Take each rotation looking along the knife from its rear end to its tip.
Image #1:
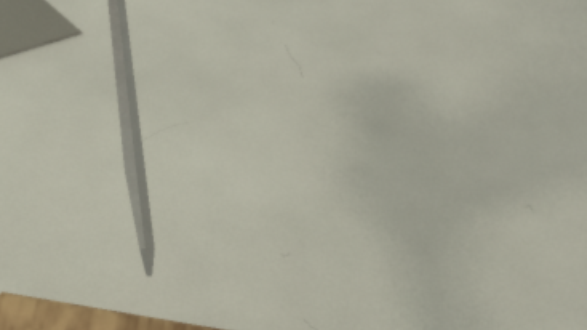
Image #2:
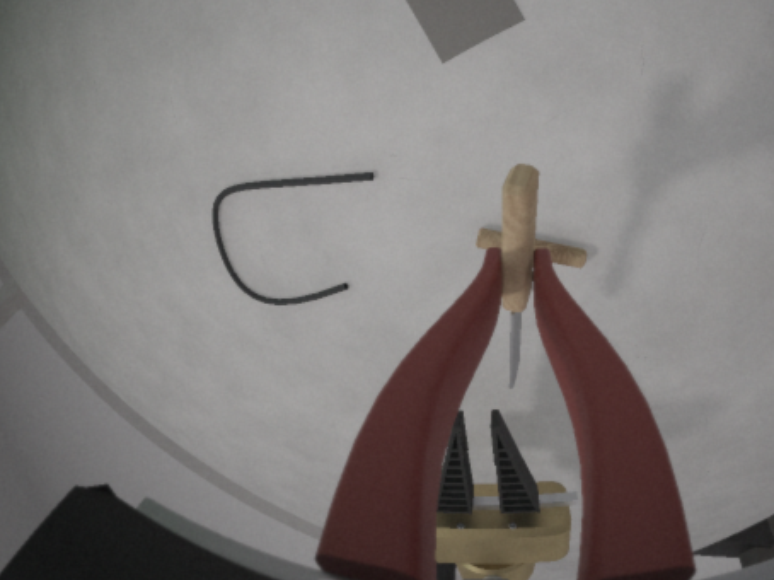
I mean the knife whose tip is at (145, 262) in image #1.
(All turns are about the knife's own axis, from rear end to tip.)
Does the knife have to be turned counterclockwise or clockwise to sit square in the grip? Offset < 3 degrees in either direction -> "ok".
Counterclockwise
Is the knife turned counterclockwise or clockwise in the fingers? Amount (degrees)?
Clockwise, 12 degrees
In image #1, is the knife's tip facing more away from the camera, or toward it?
Toward
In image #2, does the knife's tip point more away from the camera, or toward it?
Away
